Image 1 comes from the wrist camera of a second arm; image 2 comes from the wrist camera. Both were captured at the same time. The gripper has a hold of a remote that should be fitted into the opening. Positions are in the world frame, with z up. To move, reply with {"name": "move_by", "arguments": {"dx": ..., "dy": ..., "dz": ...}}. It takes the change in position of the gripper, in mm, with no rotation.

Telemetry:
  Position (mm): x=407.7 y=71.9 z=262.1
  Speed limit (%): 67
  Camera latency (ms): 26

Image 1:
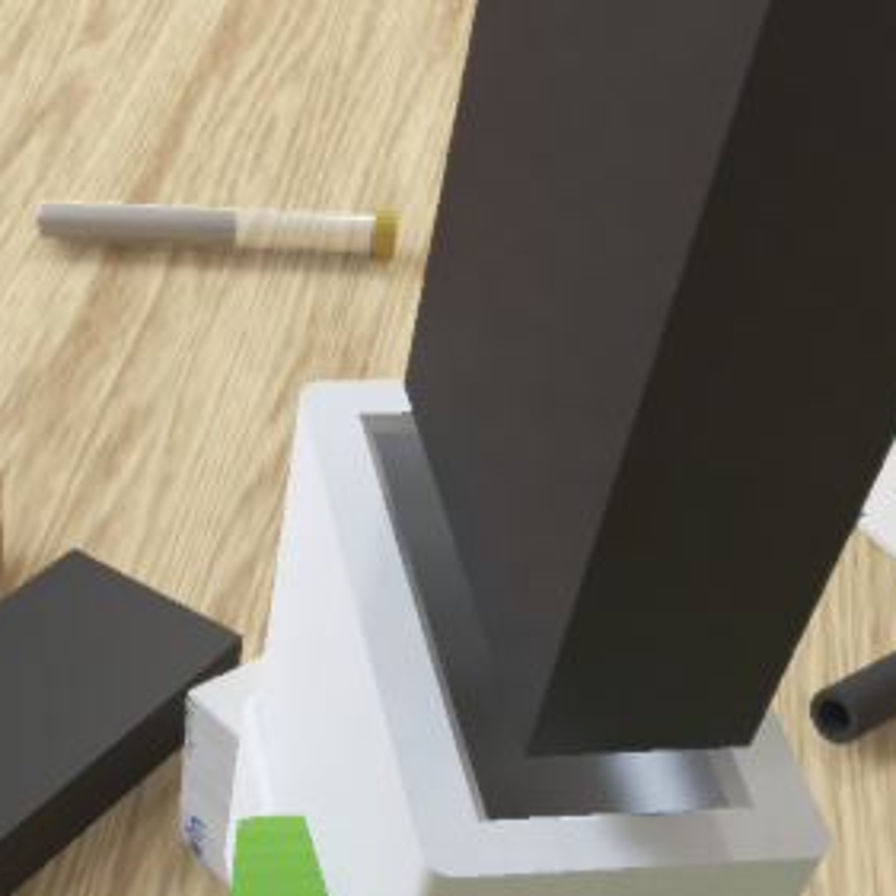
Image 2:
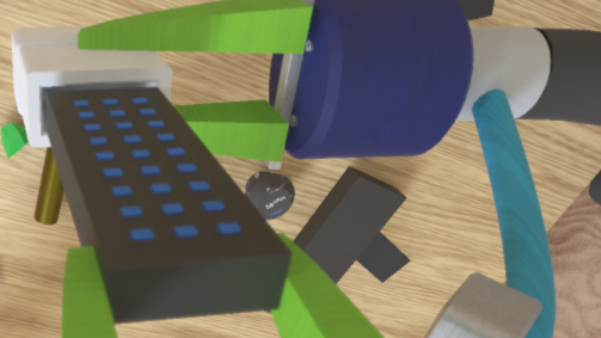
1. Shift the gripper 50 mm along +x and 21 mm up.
{"name": "move_by", "arguments": {"dx": 50.0, "dy": 0.0, "dz": 21.0}}
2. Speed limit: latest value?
67%
